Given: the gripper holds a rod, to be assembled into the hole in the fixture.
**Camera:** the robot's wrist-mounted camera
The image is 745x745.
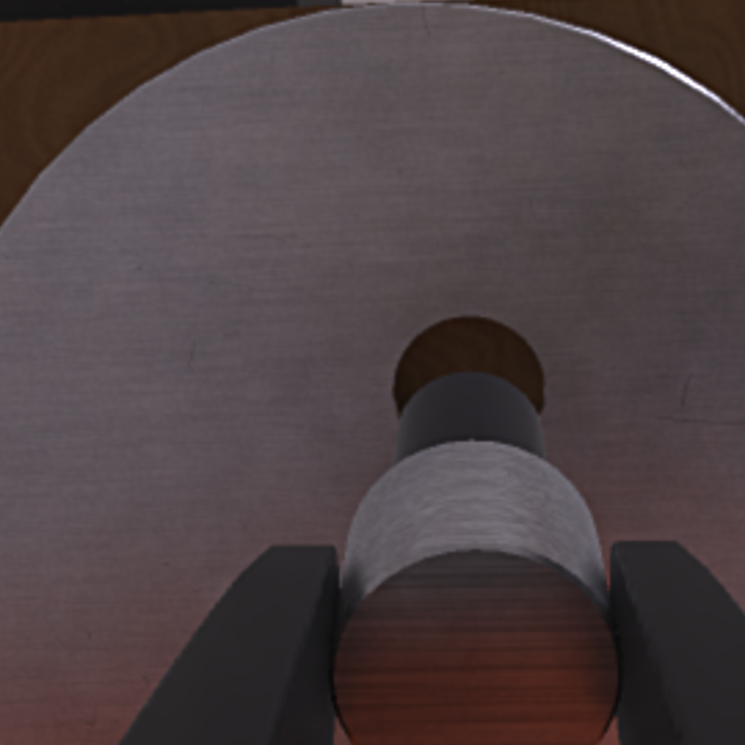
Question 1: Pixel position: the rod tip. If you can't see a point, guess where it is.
(469, 435)
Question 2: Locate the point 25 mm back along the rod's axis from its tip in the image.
(471, 518)
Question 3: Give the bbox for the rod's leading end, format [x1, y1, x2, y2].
[413, 382, 524, 487]
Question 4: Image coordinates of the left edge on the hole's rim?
(392, 392)
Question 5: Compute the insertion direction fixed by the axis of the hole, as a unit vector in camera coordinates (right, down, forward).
[0.01, -0.14, 0.99]
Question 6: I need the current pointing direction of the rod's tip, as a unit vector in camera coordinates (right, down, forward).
[-0.01, -0.32, 0.95]
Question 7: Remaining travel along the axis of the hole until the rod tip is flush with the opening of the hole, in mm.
Can't tell exactly when looking along the axis: probably 26 to 49 mm. A look from the side would help.
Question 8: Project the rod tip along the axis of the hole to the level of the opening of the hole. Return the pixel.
(471, 393)
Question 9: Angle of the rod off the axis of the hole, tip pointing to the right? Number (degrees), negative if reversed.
-1
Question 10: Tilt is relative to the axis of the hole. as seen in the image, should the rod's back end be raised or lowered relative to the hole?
it should be raised.
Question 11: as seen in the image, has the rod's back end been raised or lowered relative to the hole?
it's been lowered.
